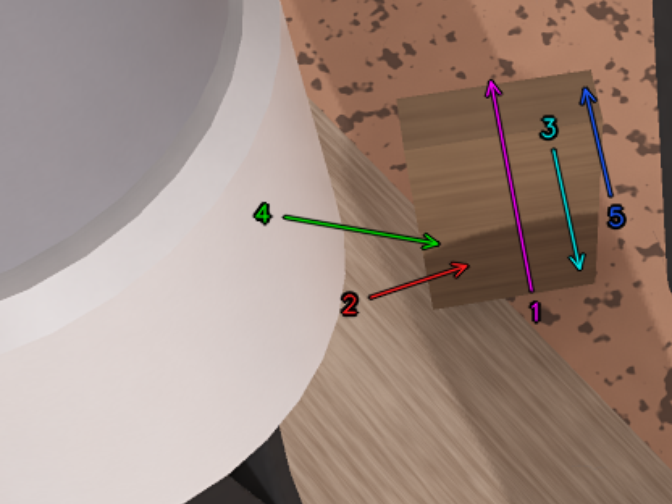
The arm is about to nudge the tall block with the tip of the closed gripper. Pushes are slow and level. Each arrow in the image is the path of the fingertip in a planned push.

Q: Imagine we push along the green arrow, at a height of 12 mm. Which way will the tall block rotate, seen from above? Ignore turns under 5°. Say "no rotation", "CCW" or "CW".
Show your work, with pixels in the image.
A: The push goes from [284, 217] to [437, 243].
In the image, it goes mostly right.
The center of mass is at [505, 200]. Projected to the push's height, it's at [509, 255].
The push's line passes through the center of mass.
Pushing right, through the center of mass, slides it with almost no turn.
Answer: no rotation
